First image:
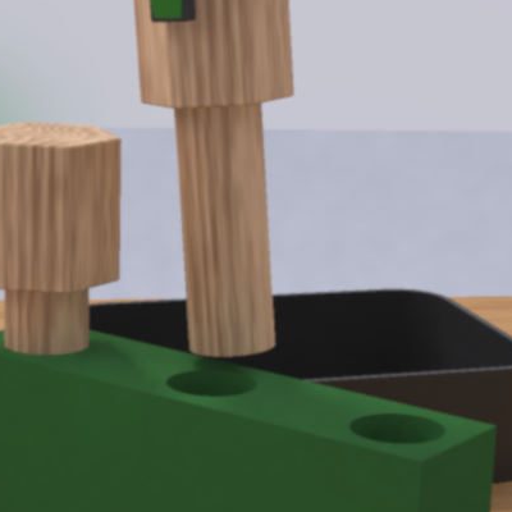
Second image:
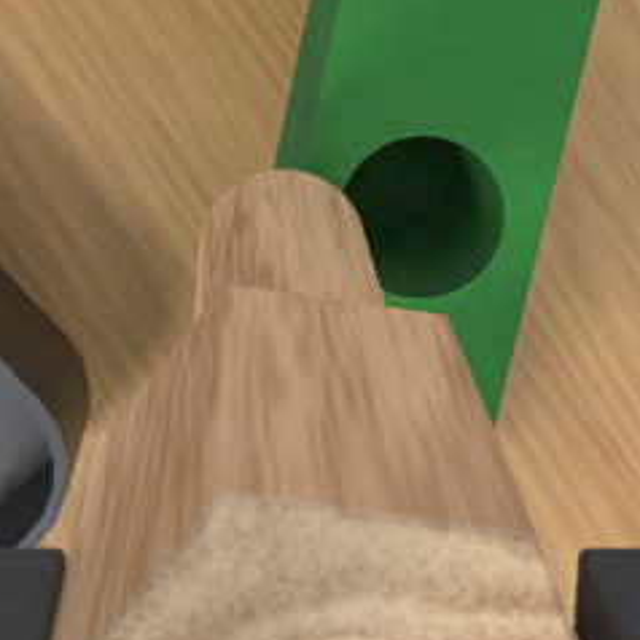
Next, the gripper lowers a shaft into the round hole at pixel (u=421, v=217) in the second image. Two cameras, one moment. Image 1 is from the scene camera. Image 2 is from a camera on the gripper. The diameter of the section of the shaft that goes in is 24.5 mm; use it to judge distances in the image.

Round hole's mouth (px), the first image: [211, 383]
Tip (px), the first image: [232, 346]
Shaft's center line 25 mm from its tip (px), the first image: [227, 260]
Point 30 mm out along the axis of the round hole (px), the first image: [214, 277]
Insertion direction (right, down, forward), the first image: [-0.04, 0.96, 0.28]
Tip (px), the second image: [282, 248]
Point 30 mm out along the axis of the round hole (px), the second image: [453, 262]
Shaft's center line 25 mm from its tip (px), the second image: [288, 308]
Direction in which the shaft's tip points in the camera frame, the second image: [0.00, -0.23, 0.97]
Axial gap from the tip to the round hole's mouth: 4.8 mm
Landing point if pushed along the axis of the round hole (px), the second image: [280, 241]
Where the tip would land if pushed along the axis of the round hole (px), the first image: [231, 362]
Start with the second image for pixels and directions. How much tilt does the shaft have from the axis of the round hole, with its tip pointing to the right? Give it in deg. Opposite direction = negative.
0
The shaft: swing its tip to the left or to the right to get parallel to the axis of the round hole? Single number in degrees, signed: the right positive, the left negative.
0
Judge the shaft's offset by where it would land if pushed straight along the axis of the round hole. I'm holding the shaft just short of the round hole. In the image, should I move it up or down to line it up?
up
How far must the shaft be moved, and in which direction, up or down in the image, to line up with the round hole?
3.7 mm up
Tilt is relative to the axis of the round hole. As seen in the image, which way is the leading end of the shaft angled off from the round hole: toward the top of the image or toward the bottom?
top
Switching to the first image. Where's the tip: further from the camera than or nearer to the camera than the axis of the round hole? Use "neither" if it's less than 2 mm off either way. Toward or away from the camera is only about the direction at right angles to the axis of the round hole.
Further
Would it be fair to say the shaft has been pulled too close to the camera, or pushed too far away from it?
pushed
